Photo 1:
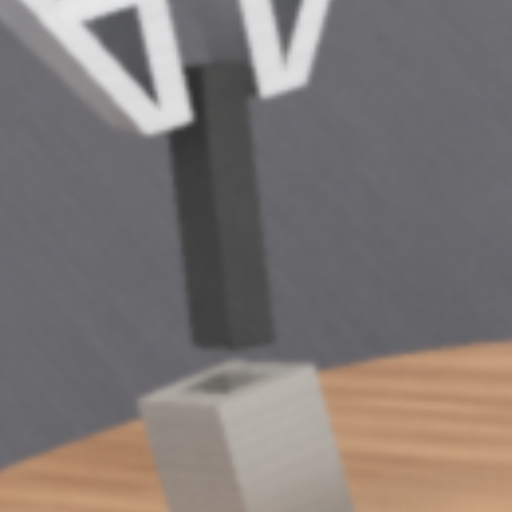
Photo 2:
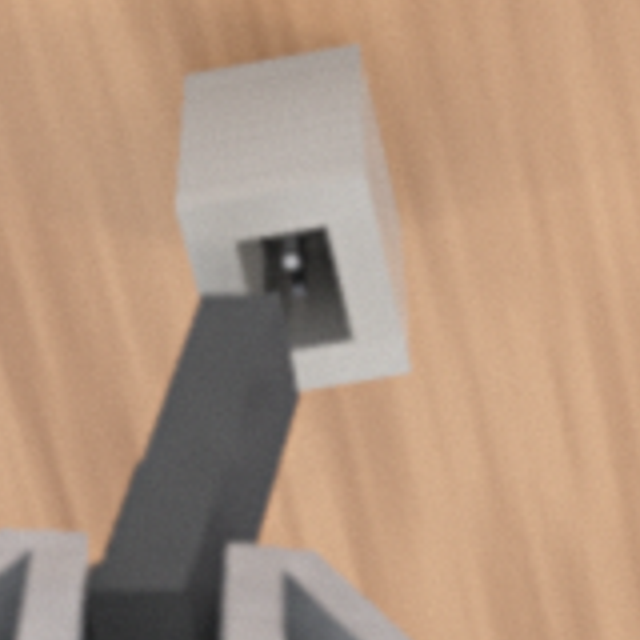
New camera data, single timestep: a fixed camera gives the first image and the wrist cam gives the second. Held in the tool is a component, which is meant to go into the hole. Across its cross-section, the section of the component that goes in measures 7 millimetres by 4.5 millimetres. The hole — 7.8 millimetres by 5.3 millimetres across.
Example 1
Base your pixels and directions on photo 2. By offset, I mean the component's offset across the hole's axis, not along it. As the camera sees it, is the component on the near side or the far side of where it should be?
the far side
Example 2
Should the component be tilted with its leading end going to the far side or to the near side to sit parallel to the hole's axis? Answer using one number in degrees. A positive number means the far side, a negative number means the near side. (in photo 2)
2
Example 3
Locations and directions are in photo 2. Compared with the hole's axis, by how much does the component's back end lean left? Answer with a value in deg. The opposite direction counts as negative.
10
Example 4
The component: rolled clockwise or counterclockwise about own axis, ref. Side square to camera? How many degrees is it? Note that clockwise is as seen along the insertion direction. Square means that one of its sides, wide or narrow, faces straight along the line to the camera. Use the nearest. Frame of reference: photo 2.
counterclockwise, 24°
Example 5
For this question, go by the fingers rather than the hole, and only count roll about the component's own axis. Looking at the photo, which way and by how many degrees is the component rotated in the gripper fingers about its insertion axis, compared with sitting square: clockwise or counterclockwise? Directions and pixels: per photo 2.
counterclockwise, 14°
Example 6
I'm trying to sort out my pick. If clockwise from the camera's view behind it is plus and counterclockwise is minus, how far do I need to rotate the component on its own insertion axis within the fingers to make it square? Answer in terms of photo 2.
14°
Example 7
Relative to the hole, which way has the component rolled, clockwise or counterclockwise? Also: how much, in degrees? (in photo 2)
clockwise, 3°
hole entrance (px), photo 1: [224, 382]
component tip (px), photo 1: [233, 345]
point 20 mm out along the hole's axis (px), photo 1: [164, 170]
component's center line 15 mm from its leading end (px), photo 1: [214, 180]
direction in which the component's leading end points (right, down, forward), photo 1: [0.12, 0.99, 0.07]
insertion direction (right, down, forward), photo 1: [0.28, 0.95, 0.15]
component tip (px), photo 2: [251, 343]
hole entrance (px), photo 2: [294, 291]
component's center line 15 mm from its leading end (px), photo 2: [195, 518]
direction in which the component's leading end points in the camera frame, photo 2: [0.22, -0.43, 0.88]
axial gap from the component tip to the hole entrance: 3 mm
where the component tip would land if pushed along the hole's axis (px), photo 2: [252, 316]
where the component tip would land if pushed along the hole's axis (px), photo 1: [241, 372]
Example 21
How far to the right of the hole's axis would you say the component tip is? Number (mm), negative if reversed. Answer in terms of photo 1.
2
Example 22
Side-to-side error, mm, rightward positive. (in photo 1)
2 mm
